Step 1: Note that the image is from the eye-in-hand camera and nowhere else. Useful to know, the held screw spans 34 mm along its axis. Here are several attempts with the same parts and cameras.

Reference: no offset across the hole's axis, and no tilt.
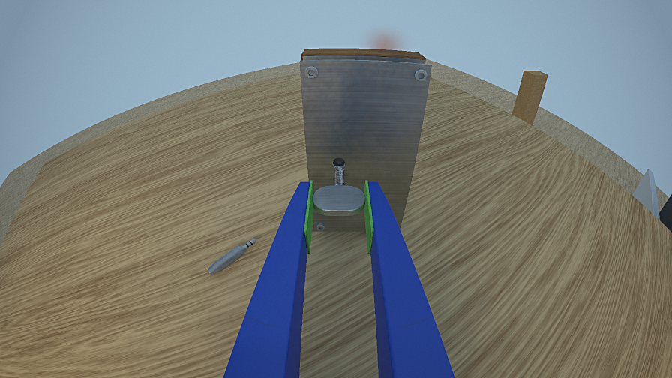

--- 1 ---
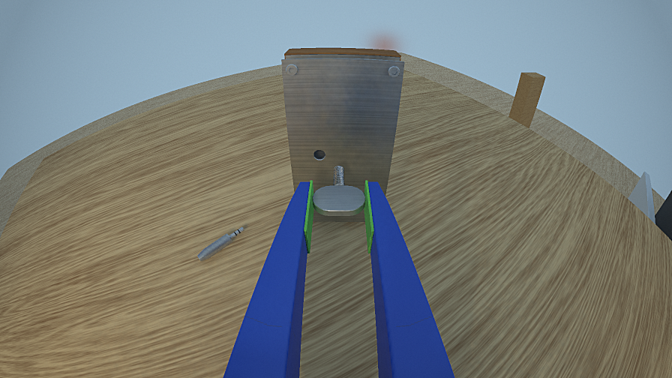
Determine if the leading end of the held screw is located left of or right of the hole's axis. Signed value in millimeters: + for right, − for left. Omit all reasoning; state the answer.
11.9

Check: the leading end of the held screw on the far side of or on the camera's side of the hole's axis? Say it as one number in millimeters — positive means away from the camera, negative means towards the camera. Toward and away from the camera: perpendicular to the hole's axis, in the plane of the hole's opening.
-2.2

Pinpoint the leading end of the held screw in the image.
(338, 169)

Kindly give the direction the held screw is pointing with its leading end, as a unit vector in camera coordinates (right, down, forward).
[0.00, -0.63, 0.77]

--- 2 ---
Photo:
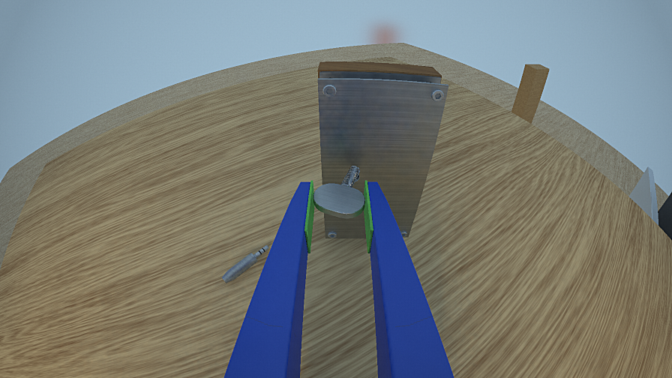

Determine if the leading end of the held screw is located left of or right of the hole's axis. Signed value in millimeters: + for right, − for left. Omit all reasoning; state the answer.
1.3

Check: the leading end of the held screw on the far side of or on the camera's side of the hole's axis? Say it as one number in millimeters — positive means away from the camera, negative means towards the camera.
-9.1

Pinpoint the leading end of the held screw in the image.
(355, 169)

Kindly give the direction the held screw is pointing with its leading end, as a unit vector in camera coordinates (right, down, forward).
[0.36, -0.62, 0.69]

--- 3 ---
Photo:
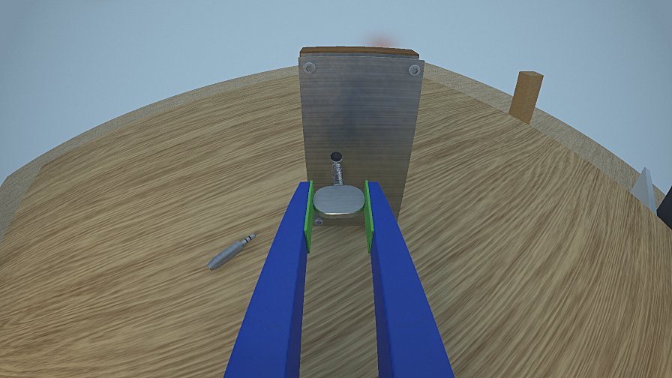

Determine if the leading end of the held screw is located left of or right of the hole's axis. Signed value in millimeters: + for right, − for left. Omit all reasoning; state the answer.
0.0

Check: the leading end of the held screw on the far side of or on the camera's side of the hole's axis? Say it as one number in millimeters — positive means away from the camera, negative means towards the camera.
-1.3

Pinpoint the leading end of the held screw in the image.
(336, 166)

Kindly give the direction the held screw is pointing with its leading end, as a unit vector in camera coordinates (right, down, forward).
[-0.06, -0.71, 0.70]

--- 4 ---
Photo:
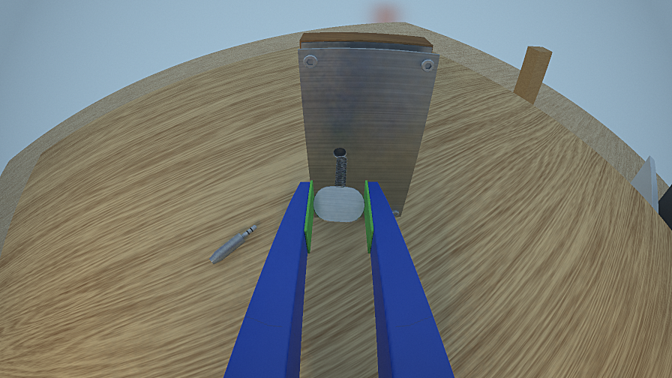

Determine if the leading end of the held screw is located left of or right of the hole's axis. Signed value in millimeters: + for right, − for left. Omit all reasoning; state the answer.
1.2

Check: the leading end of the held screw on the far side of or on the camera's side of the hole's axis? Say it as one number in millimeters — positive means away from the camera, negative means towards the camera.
-4.1

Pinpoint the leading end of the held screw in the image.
(342, 157)

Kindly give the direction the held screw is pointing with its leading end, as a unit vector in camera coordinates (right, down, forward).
[0.07, -0.96, 0.26]

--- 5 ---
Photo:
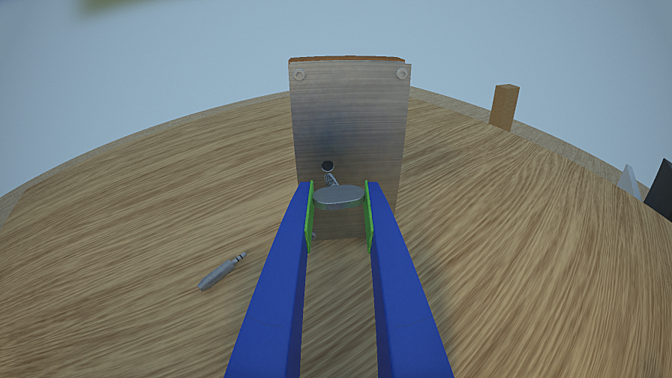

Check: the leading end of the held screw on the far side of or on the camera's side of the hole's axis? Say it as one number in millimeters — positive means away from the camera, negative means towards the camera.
3.3

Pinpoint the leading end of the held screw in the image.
(328, 177)

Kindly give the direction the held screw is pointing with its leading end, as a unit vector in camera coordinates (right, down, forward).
[-0.23, -0.39, 0.89]

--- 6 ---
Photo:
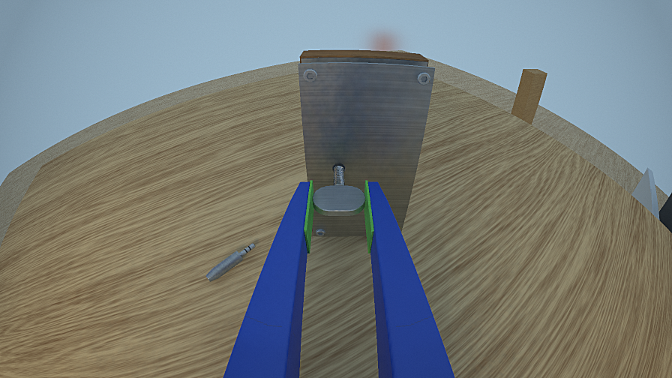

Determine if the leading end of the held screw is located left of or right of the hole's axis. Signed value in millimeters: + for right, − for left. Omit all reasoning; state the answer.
0.0

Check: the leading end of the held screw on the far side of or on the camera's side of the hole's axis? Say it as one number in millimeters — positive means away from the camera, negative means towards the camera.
-0.1

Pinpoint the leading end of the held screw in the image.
(338, 169)

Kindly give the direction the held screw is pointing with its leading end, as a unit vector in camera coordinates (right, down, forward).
[0.00, -0.63, 0.77]

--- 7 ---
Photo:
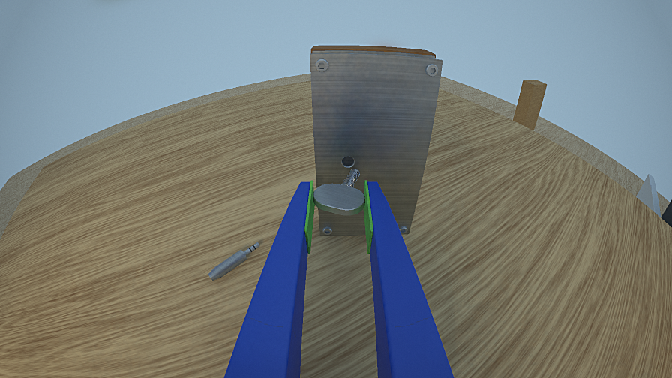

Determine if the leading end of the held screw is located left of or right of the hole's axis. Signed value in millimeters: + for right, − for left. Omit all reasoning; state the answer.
3.5

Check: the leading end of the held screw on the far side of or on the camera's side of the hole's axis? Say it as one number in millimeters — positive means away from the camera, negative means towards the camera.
5.4

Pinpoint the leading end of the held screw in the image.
(355, 173)

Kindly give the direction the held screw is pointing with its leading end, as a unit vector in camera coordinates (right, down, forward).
[0.36, -0.53, 0.77]
